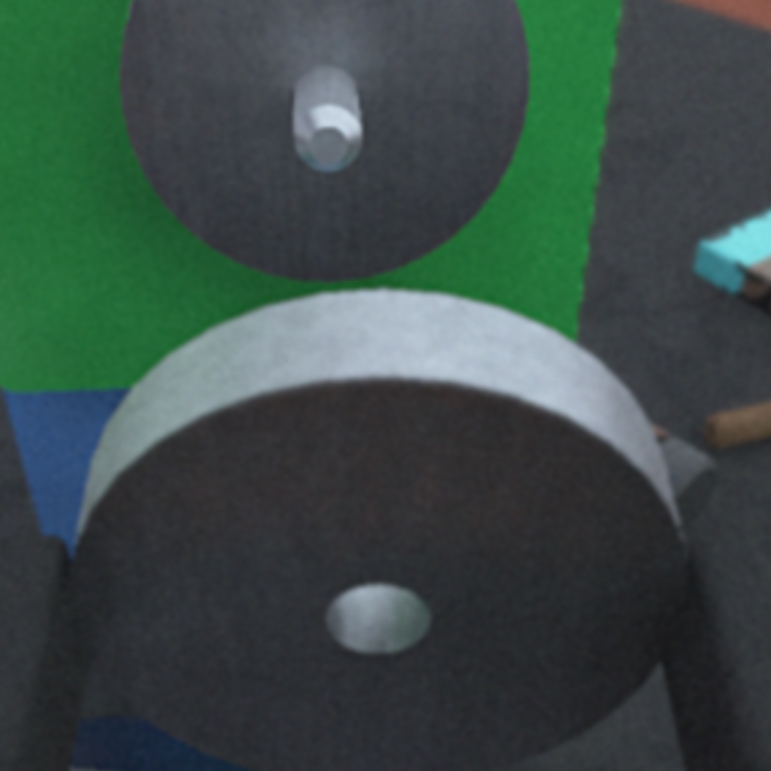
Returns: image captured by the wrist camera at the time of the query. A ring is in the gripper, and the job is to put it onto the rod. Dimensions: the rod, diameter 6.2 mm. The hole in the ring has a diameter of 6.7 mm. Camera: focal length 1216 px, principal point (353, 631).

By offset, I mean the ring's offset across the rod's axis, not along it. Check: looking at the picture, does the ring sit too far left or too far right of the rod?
Too far right
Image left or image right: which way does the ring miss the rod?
Image right
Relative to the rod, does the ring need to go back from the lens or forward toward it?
Forward toward the lens, 5.8 mm.
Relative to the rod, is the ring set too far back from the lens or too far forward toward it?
Too far back from the lens, 5.8 mm.
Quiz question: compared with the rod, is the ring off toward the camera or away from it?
Away from it
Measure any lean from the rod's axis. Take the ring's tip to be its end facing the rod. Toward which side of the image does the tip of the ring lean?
Right
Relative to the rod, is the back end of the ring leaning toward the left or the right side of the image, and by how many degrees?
Toward the left side, 2 degrees
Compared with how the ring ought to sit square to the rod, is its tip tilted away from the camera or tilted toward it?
Toward it
